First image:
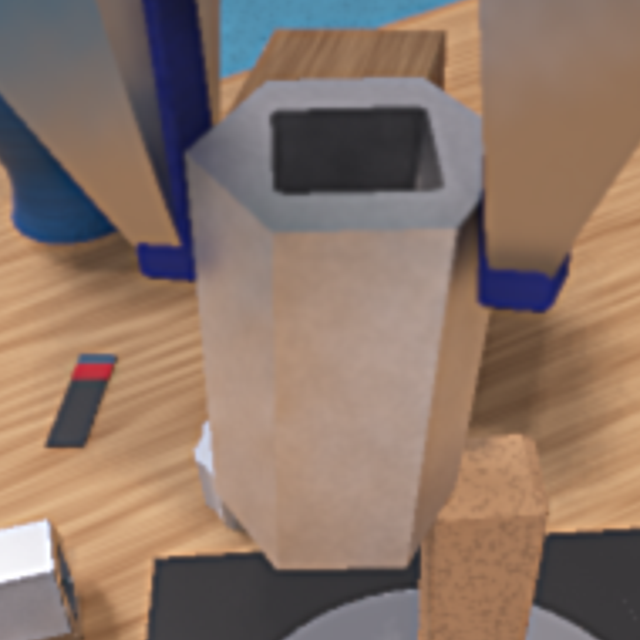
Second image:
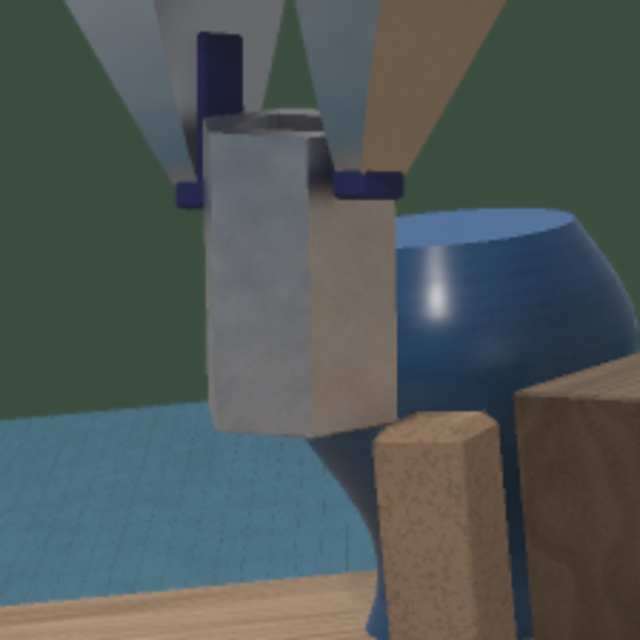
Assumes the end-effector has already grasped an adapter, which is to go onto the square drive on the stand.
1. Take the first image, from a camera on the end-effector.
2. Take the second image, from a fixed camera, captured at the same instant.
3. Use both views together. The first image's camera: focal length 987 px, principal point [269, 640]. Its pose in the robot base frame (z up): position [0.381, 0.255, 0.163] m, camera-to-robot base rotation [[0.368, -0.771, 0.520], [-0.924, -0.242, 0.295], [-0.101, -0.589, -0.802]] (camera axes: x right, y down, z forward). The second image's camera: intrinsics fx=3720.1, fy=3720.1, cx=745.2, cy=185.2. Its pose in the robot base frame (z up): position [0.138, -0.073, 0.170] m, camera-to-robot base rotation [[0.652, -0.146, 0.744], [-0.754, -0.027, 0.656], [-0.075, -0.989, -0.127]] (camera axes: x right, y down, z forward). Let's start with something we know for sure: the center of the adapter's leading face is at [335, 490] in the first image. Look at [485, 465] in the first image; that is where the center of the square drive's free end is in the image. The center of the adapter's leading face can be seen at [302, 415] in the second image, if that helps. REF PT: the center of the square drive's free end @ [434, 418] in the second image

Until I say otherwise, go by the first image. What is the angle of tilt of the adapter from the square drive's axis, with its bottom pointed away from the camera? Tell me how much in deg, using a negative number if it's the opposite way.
0
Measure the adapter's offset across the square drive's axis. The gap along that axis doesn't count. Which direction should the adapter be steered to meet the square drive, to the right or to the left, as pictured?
It should be steered to the right.
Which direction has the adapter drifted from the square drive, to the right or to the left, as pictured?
It has drifted to the left.
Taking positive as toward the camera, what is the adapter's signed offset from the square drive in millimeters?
+5.1 mm
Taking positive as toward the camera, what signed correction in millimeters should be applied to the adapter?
-5.1 mm
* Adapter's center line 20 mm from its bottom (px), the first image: [343, 339]
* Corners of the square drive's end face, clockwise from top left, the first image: [434, 436], [526, 430], [540, 495], [443, 502]
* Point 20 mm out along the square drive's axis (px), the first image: [501, 313]
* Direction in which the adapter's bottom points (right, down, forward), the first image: [0.02, 0.59, 0.81]
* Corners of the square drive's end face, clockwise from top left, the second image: [379, 427], [414, 411], [488, 410], [455, 427]
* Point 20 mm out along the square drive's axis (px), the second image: [420, 265]
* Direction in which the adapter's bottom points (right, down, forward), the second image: [0.00, 0.99, 0.16]
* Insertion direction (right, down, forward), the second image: [0.08, 0.99, 0.13]
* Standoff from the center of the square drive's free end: 1.2 mm
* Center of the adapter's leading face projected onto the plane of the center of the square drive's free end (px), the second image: [303, 425]
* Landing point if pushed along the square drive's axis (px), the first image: [336, 498]
